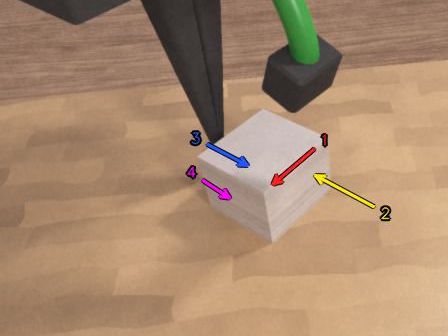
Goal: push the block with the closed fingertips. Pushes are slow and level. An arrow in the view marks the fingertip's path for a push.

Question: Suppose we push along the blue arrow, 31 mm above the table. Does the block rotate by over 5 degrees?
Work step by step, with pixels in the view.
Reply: The push goes from (207, 144) to (247, 165).
In the view, it goes mostly right.
The center of mass is at (267, 173). Projected to the push's height, it's at (265, 163).
The push's line passes below the center of mass.
Pushing right, below the center of mass, turns it counterclockwise.
Answer: Yes.
